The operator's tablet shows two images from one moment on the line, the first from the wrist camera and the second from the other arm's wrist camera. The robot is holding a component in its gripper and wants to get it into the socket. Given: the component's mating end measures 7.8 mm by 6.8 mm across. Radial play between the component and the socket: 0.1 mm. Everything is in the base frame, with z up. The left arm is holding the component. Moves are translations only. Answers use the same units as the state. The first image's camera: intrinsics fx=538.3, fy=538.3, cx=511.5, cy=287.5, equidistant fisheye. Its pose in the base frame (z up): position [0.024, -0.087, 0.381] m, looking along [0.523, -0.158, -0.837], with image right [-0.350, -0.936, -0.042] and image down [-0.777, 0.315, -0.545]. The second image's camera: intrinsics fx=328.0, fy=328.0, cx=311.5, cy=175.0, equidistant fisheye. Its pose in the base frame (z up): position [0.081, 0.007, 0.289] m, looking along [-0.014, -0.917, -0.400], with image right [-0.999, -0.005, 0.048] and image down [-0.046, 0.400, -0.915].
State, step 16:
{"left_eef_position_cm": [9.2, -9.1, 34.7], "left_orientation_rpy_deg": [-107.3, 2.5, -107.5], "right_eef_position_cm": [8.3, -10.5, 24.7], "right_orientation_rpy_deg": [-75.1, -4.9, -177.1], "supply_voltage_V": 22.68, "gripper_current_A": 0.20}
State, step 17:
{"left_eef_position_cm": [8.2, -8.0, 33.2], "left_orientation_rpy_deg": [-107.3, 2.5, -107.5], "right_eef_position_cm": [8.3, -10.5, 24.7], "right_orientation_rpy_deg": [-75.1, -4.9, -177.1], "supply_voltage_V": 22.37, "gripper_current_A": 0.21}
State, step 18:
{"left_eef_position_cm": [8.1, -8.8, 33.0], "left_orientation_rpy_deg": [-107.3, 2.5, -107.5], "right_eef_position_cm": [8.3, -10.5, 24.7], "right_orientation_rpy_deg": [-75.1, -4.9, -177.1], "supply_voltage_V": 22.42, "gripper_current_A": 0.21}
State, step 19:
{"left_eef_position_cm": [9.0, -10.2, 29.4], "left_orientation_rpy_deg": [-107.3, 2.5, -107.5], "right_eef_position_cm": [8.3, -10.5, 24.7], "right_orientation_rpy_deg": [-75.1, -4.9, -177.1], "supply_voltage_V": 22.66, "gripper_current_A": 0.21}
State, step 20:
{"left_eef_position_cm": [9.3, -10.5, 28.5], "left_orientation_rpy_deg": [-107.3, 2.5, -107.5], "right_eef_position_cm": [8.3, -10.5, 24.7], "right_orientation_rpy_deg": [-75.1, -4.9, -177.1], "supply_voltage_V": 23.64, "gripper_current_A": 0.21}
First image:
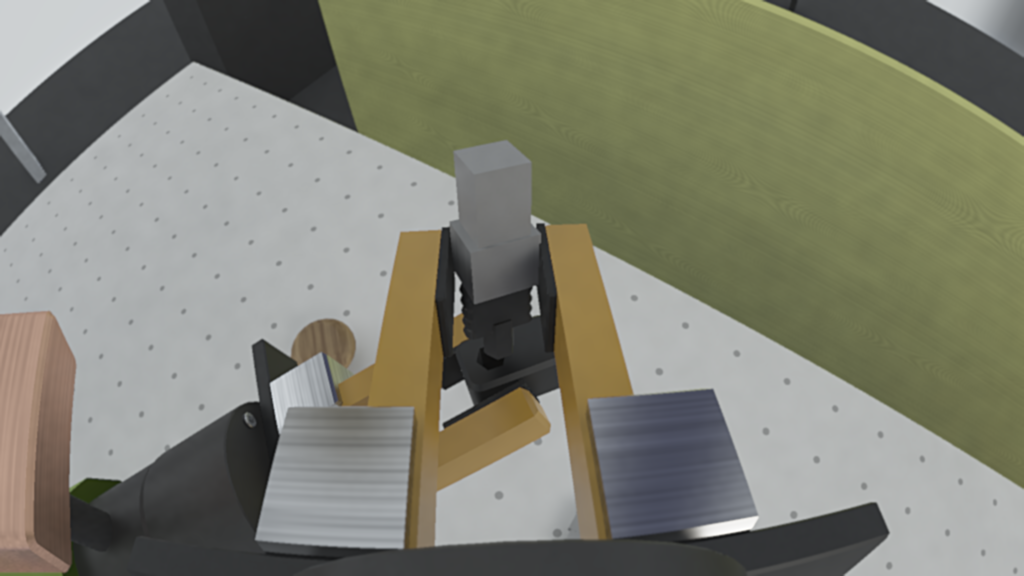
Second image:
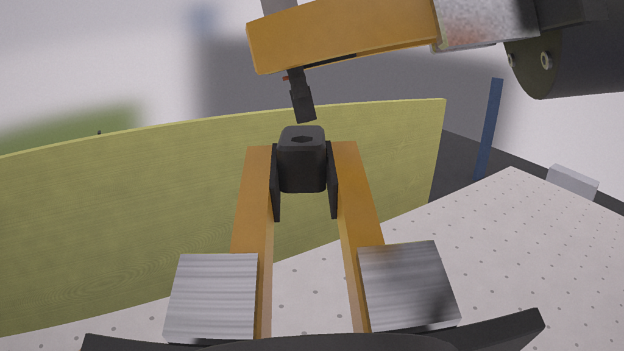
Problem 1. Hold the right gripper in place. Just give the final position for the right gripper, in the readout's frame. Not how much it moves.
[8.3, -10.5, 24.7]
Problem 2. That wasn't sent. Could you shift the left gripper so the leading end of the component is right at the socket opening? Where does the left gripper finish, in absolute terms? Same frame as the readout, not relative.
[9.4, -10.3, 27.9]
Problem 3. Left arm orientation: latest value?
[-107.3, 2.5, -107.5]
